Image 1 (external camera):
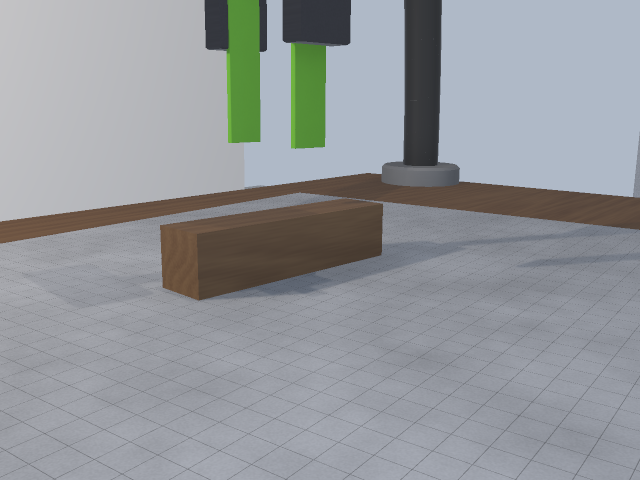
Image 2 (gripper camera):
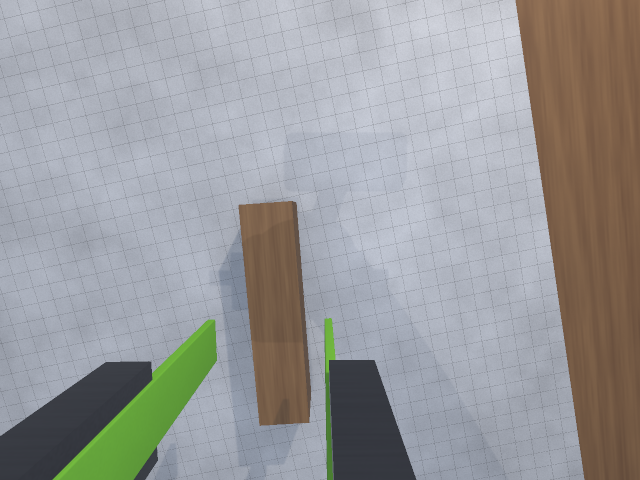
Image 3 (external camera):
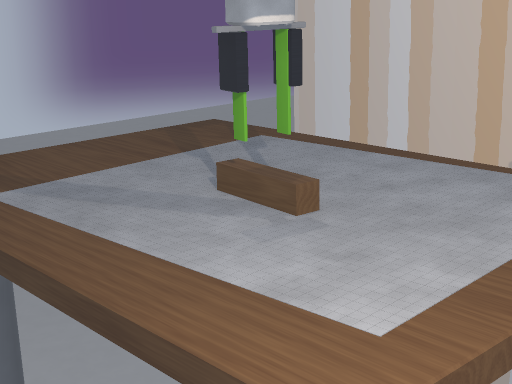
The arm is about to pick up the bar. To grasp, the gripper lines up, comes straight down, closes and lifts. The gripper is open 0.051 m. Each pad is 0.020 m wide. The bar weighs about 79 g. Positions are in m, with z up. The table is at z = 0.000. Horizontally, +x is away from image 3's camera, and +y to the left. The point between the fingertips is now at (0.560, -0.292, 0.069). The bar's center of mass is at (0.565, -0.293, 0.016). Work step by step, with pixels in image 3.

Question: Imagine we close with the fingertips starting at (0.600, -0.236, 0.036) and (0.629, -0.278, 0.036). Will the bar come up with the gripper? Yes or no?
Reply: Open fingertips: (212, 160) and (250, 153)
Their height above the table: 0.036 m
Way in: clear.
Between the pads: nothing. They close 0.004 m short of it.
Answer: No
